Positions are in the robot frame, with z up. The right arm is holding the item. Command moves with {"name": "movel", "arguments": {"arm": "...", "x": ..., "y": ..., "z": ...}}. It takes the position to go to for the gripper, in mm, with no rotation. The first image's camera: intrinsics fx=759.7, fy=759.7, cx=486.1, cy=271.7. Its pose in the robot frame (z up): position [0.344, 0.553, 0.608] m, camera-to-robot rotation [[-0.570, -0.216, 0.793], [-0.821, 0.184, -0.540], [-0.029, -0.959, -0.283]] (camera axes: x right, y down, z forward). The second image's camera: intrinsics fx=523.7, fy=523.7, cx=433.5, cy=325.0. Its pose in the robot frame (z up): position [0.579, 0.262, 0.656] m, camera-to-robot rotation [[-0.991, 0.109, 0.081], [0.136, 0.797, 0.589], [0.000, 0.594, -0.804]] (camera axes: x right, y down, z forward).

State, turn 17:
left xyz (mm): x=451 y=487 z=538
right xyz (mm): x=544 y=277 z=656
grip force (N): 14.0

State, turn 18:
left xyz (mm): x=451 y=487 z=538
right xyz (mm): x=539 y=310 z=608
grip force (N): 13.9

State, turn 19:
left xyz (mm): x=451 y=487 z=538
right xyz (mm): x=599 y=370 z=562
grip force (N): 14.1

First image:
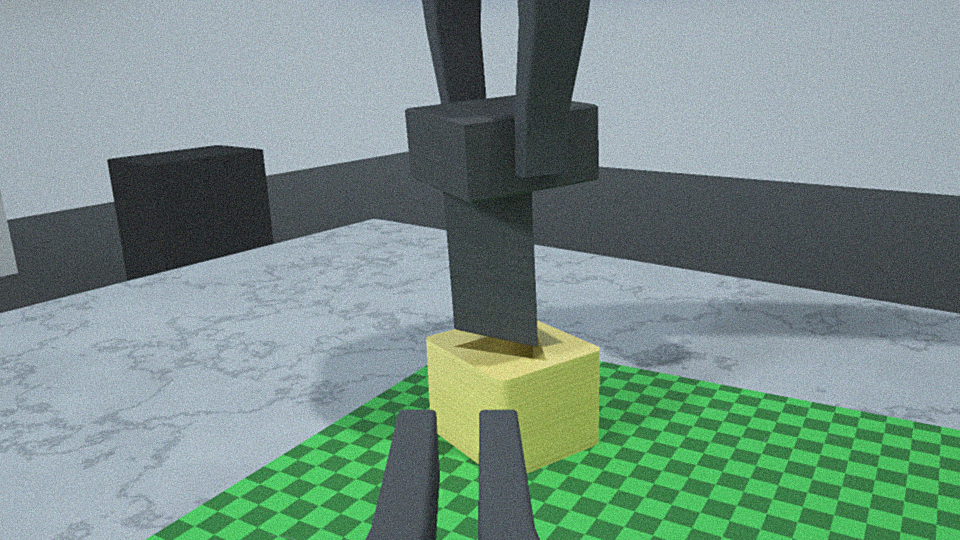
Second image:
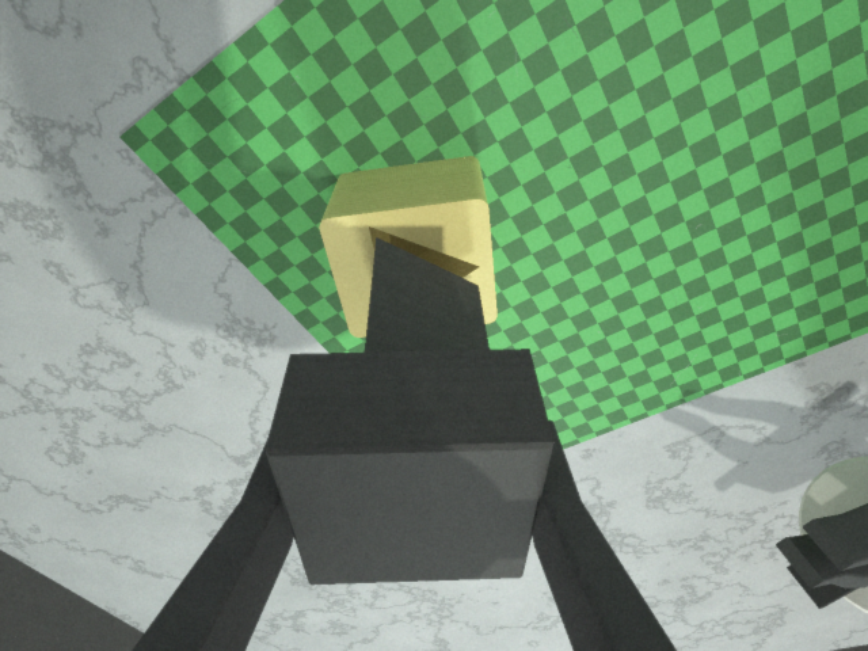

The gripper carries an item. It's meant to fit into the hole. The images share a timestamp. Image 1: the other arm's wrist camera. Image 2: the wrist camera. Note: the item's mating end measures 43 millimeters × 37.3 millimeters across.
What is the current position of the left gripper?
x=451 y=487 z=538
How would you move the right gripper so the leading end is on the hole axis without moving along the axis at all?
{"name": "movel", "arguments": {"arm": "right", "x": 599, "y": 370, "z": 562}}
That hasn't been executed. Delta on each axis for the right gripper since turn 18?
x=60 y=60 z=-46
